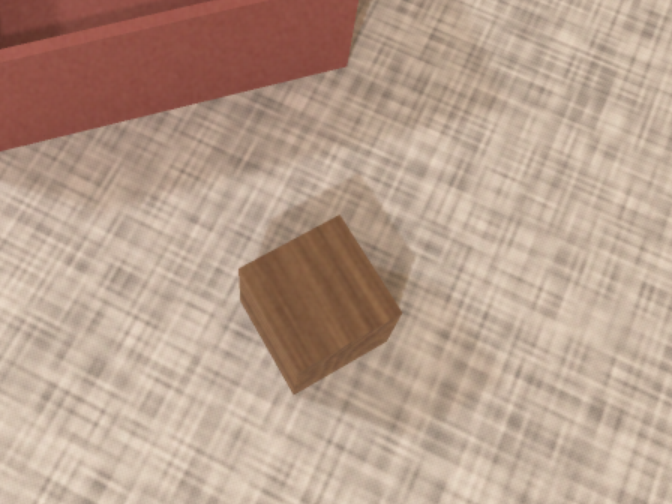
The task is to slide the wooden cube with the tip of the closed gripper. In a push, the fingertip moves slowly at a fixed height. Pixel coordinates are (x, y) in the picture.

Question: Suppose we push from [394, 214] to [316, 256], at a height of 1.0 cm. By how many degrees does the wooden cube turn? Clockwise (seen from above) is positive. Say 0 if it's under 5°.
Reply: -18
